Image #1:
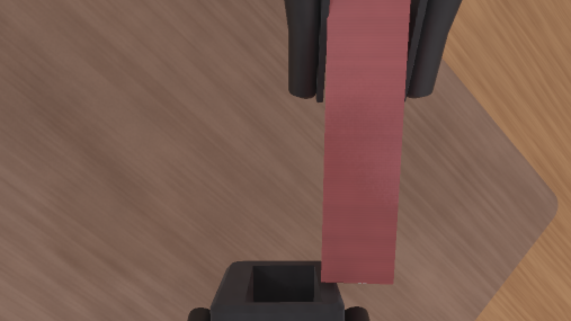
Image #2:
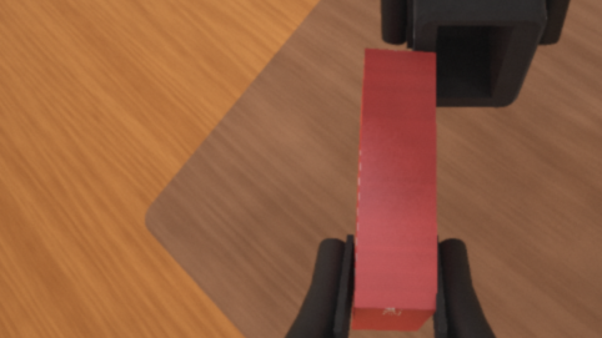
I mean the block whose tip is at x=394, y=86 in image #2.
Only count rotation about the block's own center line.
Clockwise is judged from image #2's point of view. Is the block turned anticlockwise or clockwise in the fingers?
clockwise

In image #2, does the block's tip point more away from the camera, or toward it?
away

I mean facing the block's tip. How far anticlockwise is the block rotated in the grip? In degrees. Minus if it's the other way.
5
